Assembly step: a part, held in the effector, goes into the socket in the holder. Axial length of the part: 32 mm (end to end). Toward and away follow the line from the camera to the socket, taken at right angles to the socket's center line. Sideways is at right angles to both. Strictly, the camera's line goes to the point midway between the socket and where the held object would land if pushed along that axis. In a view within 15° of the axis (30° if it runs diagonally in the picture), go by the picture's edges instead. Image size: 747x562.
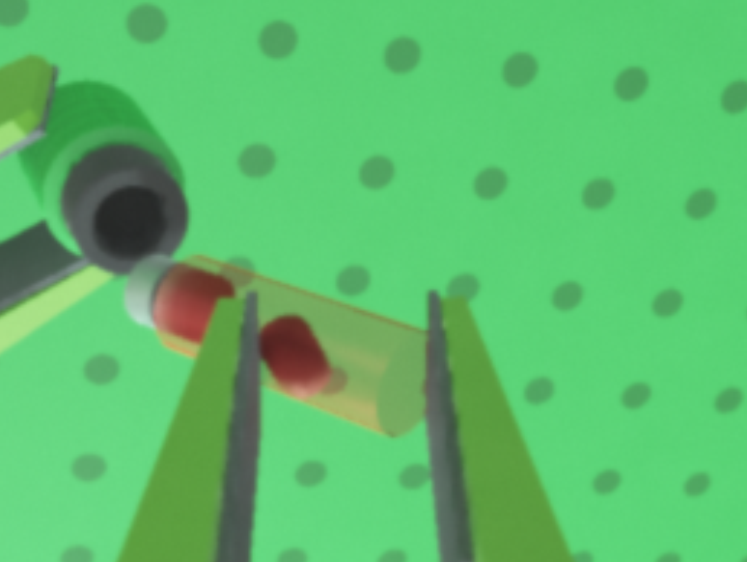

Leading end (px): [148, 287]
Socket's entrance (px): [132, 222]
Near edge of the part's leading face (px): [137, 261]
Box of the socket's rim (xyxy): [94, 187, 169, 257]
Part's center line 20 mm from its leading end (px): [306, 346]
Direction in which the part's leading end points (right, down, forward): [-0.80, -0.29, 0.52]
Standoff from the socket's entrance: 5 mm
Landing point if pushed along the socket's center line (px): [137, 268]
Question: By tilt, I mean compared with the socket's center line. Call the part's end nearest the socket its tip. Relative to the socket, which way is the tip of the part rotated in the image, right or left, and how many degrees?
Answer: Left, 28.8 degrees
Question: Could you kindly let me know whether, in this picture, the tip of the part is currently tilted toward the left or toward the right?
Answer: The tip is tilted toward the left.
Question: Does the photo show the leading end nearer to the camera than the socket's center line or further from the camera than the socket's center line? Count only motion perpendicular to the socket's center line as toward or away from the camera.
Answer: Further
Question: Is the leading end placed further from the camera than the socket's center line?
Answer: Yes
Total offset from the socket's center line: 5 mm
